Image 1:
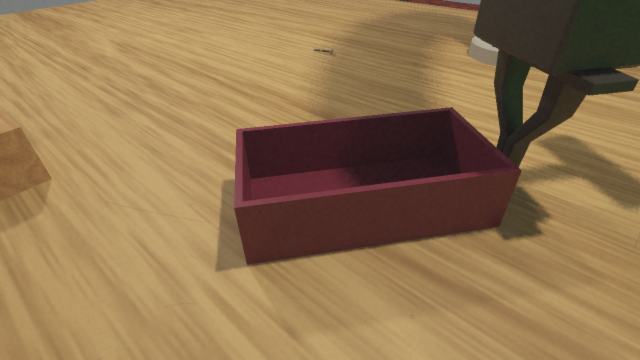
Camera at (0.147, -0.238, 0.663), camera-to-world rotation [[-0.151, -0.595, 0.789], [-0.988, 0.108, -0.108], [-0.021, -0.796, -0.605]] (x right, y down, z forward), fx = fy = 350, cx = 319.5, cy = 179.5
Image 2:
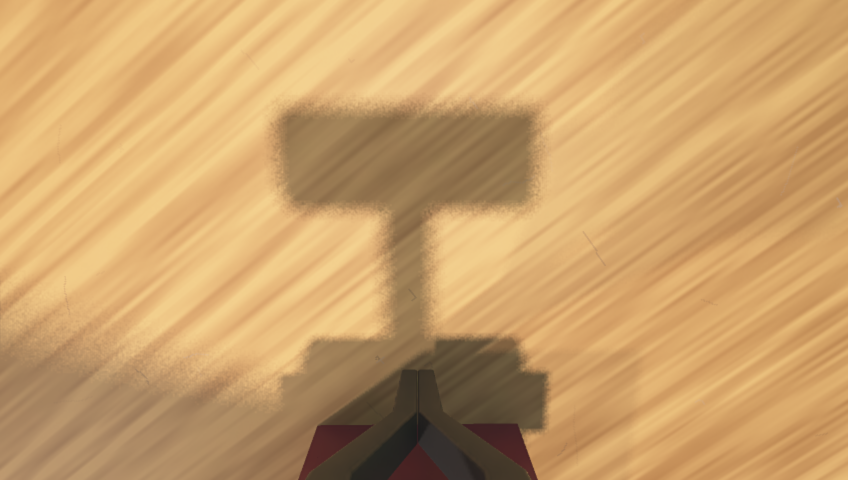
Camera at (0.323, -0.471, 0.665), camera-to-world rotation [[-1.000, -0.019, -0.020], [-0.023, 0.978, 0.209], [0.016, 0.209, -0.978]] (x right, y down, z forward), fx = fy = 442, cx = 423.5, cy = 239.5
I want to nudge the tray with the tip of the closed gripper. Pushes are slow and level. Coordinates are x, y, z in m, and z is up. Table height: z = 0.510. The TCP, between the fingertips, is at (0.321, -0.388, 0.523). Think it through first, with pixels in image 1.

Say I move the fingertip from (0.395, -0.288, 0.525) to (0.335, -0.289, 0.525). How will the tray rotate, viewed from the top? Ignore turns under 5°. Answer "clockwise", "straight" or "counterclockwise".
Center of mass: (362, 182)
Path: (338, 127) to (356, 168)
Looking along the push, its line passes 0.001 m left of the center of mass.
That leaves almost no lever to turn it.
Answer: straight
